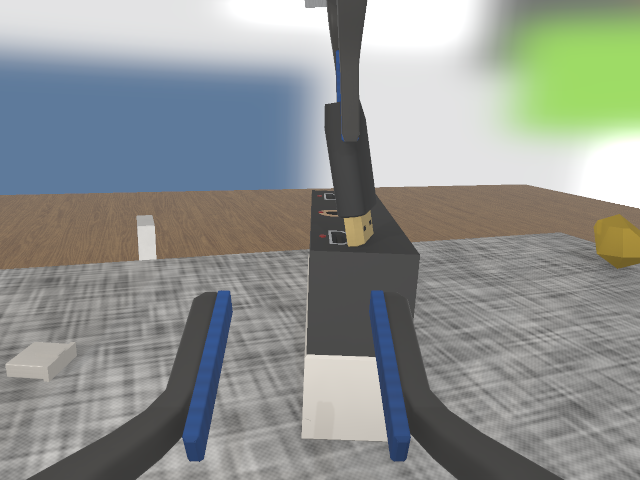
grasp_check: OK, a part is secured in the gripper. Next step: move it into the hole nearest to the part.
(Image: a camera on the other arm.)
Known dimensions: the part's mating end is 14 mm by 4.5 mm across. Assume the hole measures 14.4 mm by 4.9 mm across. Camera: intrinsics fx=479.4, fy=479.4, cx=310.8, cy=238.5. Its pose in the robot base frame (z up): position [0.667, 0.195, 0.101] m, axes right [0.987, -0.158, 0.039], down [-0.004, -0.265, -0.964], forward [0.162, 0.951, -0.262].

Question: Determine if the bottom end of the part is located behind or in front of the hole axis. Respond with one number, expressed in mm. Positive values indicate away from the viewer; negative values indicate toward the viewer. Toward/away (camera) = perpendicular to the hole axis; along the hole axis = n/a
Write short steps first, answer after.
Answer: Bottom at (362, 239), hole at (339, 237)
Gap along the axis ≈ 1.0 mm
Pushed straight in, it lands at (361, 242)
Its miss has a component of 4.0 px toward the viewer
Scale that way ≈ 0.85 px/mm
Offset = 4.0 / 0.85 = 4.7 mm
=> -4.7
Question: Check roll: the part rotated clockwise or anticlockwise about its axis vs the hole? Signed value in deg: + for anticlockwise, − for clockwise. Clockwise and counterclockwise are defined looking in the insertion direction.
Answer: -22
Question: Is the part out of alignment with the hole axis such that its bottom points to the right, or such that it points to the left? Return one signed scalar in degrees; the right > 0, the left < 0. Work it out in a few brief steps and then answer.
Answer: Bottom at (362, 239)
20 mm back along its center line: (352, 173)
If it were straight, that would be at (366, 172)
The difference has a component of 13.8 px to the left
At about 3.46 px/mm, that's 13.8 / 3.46 = 4.0 mm
Its back end leans asin(4.0 / 20) = 12° that way, so its bottom points to the right
=> 12
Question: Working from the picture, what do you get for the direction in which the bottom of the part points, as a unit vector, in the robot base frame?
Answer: [0.20, -0.03, -0.98]
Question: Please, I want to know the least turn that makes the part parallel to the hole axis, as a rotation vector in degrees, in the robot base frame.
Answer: [2, 11, 0]
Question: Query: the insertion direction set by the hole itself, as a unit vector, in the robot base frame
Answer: [0.00, 0.00, -1.00]
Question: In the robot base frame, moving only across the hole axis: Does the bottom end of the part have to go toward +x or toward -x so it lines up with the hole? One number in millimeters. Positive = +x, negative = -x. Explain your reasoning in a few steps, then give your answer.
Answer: Move to the right ≈ -6.9 mm, along [0.97, -0.25, 0.00]
Move away from the viewer ≈ 4.7 mm, along [0.25, 0.97, 0.00]
x: -6.9 × 0.97 + 4.7 × 0.25 = -5.5 mm
=> -5.5
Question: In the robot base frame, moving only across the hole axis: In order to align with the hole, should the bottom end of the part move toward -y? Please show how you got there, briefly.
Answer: Move to the right ≈ -6.9 mm, along [0.97, -0.25, 0.00]
Move away from the viewer ≈ 4.7 mm, along [0.25, 0.97, 0.00]
y: -6.9 × -0.25 + 4.7 × 0.97 = 6.3 mm
=> No
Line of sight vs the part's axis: 74 degrees
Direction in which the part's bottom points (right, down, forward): [0.16, 0.95, 0.26]
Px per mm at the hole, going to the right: 3.2
